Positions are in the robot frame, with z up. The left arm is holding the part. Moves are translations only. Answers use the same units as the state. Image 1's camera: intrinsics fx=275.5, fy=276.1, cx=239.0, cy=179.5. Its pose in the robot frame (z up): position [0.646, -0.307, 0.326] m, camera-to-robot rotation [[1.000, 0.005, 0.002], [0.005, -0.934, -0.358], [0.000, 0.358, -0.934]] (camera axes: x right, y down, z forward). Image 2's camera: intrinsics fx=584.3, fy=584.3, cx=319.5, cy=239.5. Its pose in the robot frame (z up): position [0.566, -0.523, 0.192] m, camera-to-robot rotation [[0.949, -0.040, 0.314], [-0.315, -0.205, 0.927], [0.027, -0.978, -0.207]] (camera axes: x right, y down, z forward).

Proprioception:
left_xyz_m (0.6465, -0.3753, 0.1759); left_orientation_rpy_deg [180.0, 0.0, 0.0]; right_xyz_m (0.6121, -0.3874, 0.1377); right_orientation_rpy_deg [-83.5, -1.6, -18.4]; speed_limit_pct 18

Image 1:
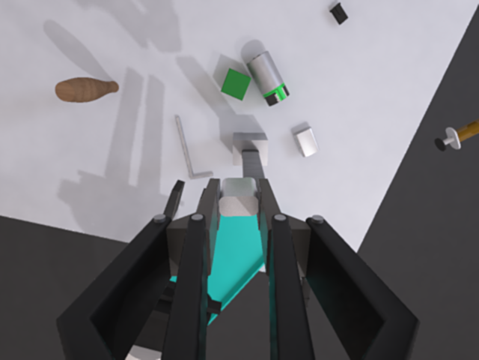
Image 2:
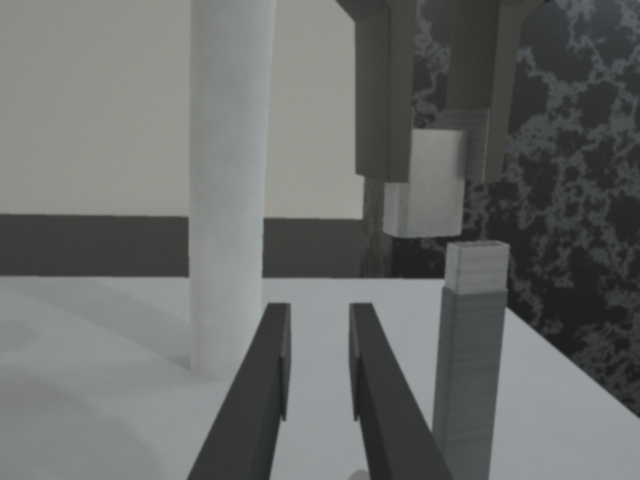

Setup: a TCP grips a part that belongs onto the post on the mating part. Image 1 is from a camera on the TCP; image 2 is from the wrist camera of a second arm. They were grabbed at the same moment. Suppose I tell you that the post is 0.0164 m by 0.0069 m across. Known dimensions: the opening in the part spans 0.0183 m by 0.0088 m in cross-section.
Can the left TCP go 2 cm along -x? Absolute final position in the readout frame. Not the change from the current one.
(0.6265, -0.3753, 0.1759)
